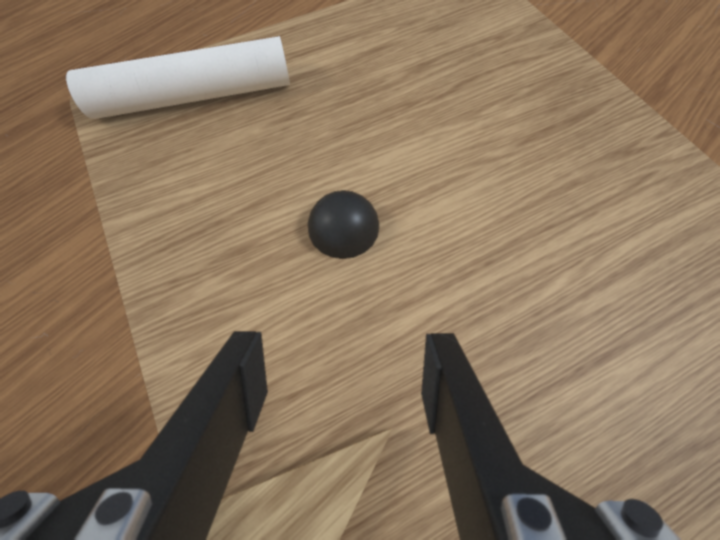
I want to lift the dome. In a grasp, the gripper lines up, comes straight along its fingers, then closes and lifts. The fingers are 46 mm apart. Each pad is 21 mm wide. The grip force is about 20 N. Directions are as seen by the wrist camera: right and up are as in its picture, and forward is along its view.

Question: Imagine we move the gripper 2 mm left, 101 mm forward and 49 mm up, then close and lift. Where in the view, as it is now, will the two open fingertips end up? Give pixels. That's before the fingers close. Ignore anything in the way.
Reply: (307, 231) and (388, 231)

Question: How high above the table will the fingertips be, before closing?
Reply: 15 mm

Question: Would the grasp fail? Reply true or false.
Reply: true

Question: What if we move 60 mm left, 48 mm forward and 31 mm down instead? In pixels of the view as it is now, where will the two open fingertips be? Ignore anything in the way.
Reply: (153, 406) and (261, 407)

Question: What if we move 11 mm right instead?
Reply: (301, 362) and (459, 364)
